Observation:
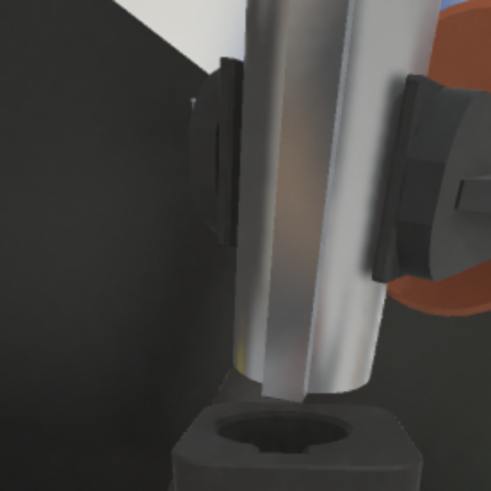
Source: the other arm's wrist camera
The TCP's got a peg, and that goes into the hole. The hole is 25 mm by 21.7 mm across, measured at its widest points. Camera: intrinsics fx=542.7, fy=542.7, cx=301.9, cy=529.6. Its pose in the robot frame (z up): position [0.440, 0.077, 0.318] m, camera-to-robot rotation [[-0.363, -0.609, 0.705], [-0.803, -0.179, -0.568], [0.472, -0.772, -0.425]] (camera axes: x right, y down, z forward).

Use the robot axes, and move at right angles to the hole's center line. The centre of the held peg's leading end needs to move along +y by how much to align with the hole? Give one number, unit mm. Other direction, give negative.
+0.4
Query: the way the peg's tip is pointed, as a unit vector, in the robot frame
[-0.04, -0.39, -0.92]
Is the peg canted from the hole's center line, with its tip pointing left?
yes
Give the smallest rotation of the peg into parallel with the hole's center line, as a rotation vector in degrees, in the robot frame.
[0, 11, -5]
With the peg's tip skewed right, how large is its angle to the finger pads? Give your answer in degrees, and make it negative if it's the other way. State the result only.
0.0
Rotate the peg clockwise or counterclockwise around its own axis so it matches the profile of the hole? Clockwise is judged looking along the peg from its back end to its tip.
counterclockwise
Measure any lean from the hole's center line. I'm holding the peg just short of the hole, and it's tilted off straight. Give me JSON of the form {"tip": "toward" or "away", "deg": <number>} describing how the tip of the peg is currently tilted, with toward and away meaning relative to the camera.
{"tip": "away", "deg": 11.1}
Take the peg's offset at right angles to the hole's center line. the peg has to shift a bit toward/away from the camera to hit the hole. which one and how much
away, 4.5 mm
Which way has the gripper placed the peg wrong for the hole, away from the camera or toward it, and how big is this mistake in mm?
Toward the camera, 4.5 mm.
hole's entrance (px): [283, 426]
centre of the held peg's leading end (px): [301, 368]
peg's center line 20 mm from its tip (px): [318, 217]
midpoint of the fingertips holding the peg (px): [303, 173]
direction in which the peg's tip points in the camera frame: [-0.11, 0.80, 0.58]
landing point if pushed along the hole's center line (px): [300, 433]
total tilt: 12.1 deg
